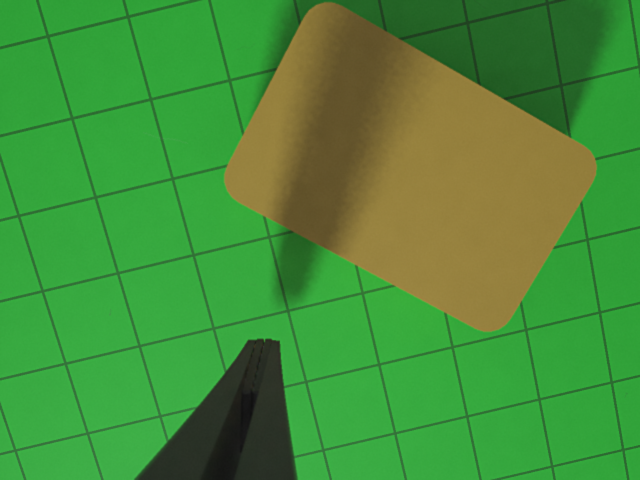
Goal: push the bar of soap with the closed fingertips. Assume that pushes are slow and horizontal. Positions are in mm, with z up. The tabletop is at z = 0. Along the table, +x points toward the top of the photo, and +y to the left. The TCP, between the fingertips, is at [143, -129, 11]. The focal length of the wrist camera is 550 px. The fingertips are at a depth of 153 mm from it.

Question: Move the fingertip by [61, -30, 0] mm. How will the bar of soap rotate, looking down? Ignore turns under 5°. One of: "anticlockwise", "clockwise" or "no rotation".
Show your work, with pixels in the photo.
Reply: The push goes from [263, 362] to [375, 140].
In the photo, it goes mostly up.
The center of mass is at [403, 173].
The push's line passes left of the center of mass.
Pushing up, left of the center of mass, turns it clockwise.
Answer: clockwise
